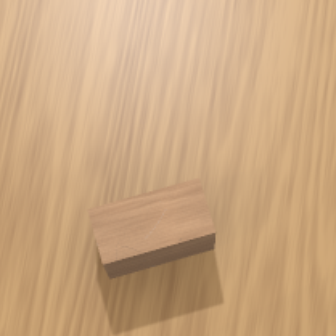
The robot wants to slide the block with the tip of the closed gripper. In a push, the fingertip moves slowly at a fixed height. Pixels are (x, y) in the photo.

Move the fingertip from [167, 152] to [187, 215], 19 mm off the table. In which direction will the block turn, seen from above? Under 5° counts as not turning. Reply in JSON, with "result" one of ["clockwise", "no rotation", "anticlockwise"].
{"result": "clockwise"}
